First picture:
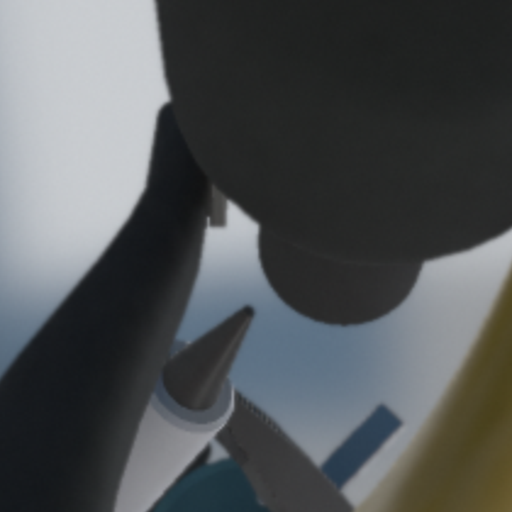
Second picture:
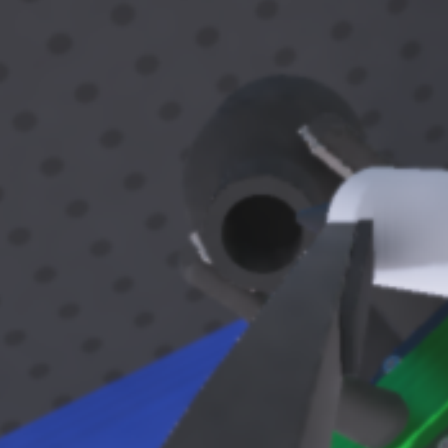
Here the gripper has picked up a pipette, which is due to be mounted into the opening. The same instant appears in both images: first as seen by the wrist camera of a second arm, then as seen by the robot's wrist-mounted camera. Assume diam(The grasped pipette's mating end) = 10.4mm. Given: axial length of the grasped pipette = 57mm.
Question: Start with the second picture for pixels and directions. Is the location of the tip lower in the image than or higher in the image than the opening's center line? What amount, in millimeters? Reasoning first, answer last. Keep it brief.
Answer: Tip at (301, 217), opening at (262, 234)
Gap along the axis ≈ 26.9 mm
Pushed straight in, it lands at (307, 187)
Its miss has a component of 45.8 px up in the image
Scale that way ≈ 5.58 px/mm
Offset = 45.8 / 5.58 = 8.2 mm
Final answer: higher, 8.2 mm

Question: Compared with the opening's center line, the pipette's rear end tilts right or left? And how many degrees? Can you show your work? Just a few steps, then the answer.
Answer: Tip at (301, 217)
30 mm back along its center line: (412, 229)
If it were straight, that would be at (293, 259)
The difference has a component of 119.2 px right
At about 7.26 px/mm, that's 119.2 / 7.26 = 16.4 mm
Its rear end leans asin(16.4 / 30) = 33° that way, so its tip points left
Final answer: right, 33 degrees

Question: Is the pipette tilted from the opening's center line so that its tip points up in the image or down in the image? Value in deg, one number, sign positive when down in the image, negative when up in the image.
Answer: 6
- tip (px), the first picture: (249, 310)
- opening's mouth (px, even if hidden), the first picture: (340, 246)
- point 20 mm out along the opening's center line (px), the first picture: (329, 297)
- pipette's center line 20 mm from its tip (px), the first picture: (191, 381)
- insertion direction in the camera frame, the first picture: [0.00, -0.51, -0.86]
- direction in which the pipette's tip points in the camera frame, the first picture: [0.46, -0.69, -0.56]
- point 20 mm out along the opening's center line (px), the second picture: (254, 259)
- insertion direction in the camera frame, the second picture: [-0.06, -0.24, 0.97]
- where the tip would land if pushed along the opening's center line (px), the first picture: (250, 243)
